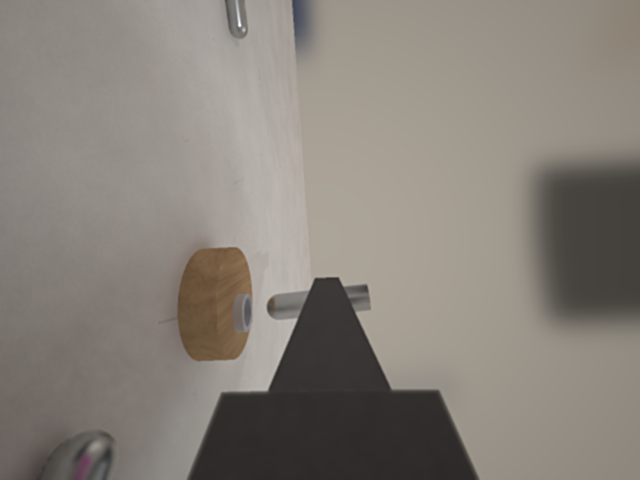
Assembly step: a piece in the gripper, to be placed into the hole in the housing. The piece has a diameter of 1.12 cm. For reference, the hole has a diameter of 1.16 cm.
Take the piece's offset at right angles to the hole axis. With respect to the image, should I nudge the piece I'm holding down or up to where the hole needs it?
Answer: down
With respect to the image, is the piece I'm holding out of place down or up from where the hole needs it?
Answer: up
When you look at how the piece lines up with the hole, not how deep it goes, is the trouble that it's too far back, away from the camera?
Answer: Yes
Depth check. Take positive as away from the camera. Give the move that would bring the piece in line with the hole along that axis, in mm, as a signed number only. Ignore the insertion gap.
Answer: -4.3
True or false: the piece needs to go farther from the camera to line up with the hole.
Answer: False
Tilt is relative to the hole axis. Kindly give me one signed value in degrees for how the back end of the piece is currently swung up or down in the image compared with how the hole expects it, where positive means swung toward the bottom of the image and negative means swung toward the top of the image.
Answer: -4°
